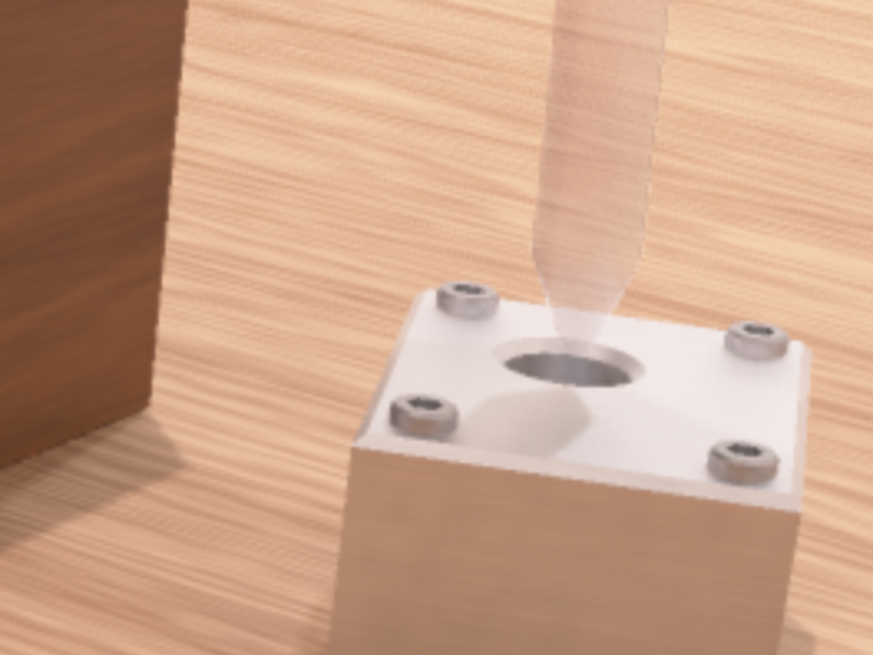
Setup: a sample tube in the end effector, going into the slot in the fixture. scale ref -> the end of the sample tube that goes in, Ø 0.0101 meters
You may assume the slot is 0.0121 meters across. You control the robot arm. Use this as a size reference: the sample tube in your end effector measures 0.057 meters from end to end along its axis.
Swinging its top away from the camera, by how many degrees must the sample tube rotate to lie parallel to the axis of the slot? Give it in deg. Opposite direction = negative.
-2

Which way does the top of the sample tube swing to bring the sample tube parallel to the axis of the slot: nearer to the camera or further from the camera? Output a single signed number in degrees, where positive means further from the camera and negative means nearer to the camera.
-2

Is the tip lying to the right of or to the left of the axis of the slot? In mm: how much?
Right, 0.5 mm

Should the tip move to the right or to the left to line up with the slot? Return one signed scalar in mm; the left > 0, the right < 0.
0.5

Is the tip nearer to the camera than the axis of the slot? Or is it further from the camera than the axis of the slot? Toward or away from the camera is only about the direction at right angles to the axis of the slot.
Nearer

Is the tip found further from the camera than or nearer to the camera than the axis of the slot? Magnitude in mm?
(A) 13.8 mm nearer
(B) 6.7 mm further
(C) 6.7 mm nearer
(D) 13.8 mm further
C

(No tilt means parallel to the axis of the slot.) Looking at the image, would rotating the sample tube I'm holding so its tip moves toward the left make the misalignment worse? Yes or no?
No

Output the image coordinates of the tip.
(575, 350)

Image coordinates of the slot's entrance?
(569, 361)

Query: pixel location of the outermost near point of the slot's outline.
(566, 381)

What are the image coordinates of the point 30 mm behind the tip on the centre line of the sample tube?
(610, 26)

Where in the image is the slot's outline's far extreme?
(572, 342)

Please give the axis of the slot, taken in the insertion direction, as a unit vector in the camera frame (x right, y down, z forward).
[-0.09, 0.92, 0.39]

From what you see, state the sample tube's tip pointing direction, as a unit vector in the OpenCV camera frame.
[-0.06, 0.93, 0.36]

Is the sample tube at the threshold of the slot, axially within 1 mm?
No

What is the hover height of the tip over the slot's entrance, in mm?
3.3 mm

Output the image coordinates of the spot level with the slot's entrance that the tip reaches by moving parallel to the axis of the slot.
(571, 384)
